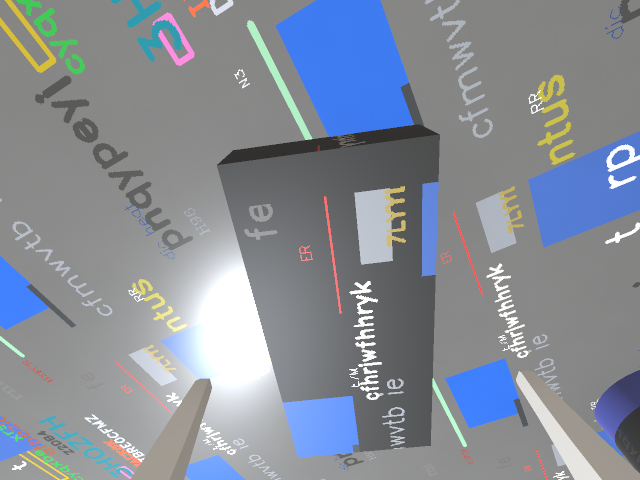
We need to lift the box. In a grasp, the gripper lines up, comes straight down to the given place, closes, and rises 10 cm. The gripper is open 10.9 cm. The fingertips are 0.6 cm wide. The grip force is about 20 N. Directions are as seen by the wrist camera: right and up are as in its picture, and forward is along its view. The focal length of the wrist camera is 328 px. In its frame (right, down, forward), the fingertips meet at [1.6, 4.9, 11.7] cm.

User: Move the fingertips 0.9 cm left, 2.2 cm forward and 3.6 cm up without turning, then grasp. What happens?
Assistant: It's held firmly, and lifts cleanly.

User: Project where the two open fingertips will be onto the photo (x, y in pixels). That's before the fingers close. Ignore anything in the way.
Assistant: [206, 275] and [465, 269]

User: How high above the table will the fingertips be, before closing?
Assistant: 0.9 cm
